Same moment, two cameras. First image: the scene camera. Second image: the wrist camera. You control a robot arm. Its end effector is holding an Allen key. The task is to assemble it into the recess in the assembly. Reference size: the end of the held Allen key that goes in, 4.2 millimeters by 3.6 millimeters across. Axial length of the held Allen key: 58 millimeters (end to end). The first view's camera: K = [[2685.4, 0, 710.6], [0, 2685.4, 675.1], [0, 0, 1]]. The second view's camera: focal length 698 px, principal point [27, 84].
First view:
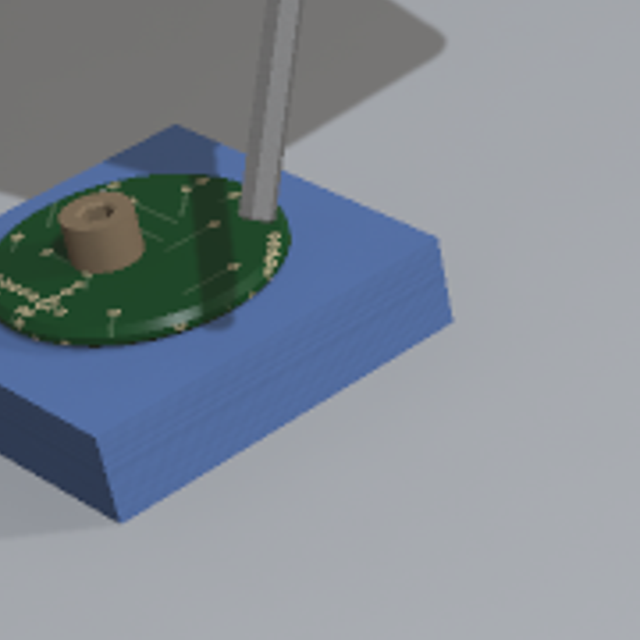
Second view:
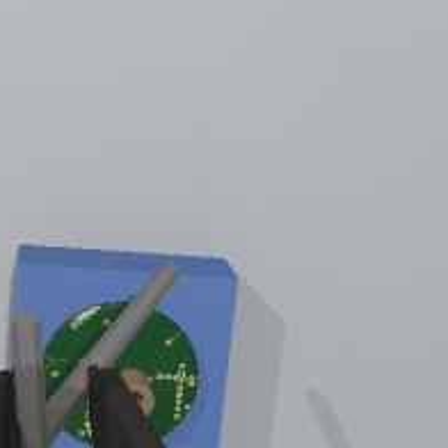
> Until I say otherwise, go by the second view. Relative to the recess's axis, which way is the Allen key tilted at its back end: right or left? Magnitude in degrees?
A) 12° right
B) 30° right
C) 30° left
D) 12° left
C
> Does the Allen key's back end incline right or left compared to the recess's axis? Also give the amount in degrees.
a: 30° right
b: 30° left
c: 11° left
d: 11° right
b
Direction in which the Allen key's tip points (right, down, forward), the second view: [0.52, -0.22, 0.83]
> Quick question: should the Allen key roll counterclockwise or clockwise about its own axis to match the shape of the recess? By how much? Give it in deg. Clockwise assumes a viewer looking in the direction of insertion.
Unclear from this view: somewhere between 30° clockwise and 1° counterclockwise. A closer look or another angle would help.
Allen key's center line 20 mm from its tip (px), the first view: [280, 36]
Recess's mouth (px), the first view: [96, 211]
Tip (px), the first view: [256, 219]
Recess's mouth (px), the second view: [134, 401]
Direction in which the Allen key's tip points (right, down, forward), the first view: [-0.17, 0.96, 0.22]
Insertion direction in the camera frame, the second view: [0.02, -0.15, 0.99]
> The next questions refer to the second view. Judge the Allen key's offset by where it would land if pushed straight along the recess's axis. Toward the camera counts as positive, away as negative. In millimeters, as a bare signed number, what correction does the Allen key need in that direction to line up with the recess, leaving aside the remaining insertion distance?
-34
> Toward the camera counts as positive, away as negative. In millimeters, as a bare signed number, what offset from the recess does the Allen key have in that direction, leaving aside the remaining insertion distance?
34
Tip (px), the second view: [170, 270]
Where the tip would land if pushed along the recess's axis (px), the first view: [278, 315]
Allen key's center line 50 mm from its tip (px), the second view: [52, 418]
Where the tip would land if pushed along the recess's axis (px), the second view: [160, 247]
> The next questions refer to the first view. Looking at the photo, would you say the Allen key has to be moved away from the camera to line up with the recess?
Yes
